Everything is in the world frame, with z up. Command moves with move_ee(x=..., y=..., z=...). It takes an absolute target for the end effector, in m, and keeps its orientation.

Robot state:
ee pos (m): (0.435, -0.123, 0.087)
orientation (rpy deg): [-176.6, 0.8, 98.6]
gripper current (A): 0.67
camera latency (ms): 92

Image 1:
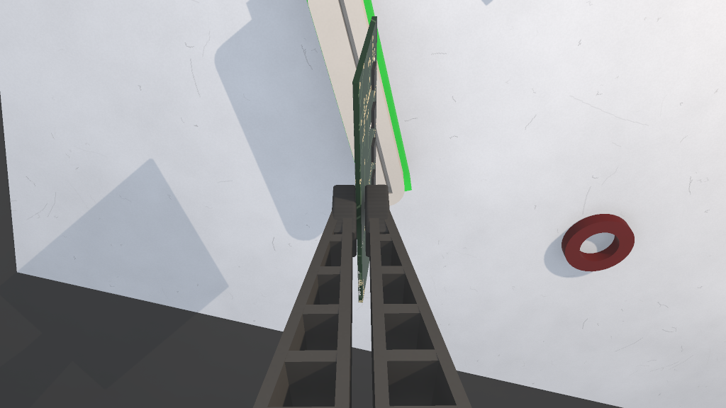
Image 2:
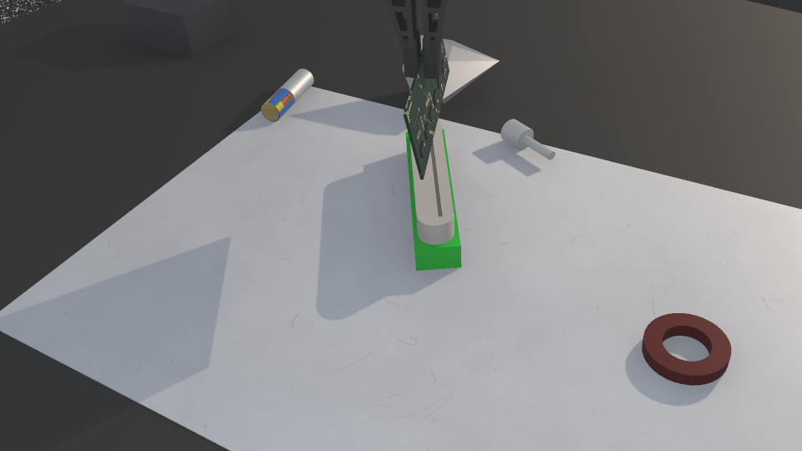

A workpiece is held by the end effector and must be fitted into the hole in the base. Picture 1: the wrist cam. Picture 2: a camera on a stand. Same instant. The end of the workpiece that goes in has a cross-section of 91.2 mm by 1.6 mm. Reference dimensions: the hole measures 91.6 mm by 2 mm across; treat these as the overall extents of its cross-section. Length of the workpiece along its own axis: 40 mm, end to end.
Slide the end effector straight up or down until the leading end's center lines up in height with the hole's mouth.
move_ee(x=0.435, y=-0.123, z=0.059)

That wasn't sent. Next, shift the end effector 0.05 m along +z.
move_ee(x=0.435, y=-0.123, z=0.137)
